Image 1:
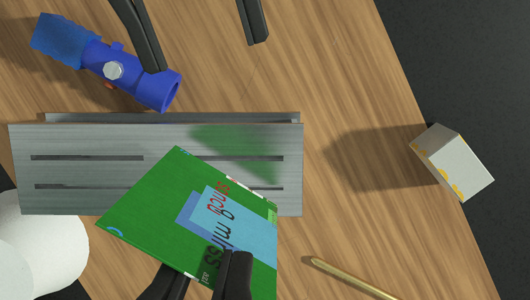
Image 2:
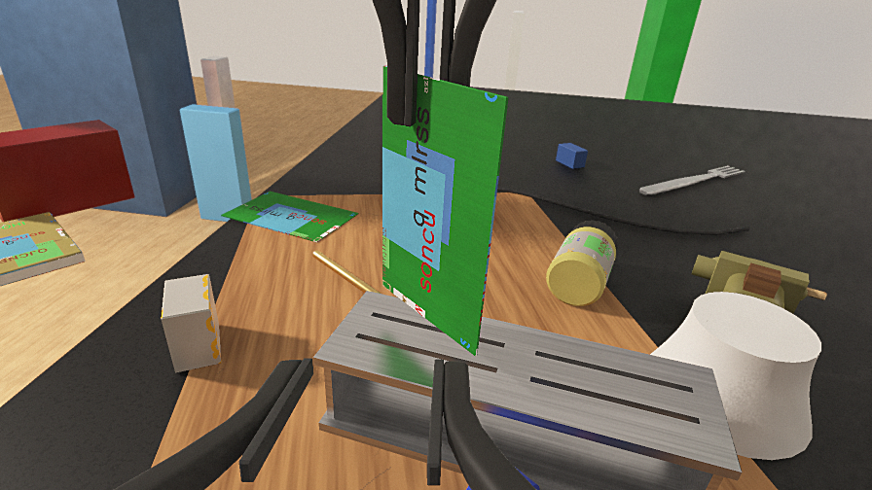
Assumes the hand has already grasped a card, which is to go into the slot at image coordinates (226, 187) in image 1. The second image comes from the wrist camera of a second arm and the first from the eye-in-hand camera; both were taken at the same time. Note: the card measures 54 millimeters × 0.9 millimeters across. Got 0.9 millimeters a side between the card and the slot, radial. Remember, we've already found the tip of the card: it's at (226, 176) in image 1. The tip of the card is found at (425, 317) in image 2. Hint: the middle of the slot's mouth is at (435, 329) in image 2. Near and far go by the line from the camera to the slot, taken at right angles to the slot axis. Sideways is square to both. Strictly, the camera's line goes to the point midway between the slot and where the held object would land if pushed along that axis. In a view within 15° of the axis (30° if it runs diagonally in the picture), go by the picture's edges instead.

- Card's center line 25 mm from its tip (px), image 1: (219, 194)
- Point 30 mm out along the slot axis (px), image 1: (217, 210)
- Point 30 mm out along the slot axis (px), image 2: (440, 265)
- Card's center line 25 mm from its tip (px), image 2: (428, 260)
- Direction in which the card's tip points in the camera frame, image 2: [-0.05, 0.88, 0.47]
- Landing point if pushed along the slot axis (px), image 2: (424, 342)
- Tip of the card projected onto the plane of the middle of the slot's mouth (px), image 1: (229, 168)
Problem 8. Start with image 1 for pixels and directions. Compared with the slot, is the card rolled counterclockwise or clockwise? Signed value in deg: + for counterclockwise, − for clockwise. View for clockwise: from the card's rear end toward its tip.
-32
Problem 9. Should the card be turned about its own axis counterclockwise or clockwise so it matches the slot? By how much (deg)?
32° counterclockwise
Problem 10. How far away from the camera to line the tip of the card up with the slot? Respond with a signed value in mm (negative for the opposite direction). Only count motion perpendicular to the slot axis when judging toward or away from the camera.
10
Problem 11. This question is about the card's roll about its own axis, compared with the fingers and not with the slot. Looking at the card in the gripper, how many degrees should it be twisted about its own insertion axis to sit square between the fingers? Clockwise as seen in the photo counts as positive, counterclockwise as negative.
-32°
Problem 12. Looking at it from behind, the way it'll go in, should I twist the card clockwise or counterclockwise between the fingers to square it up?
counterclockwise
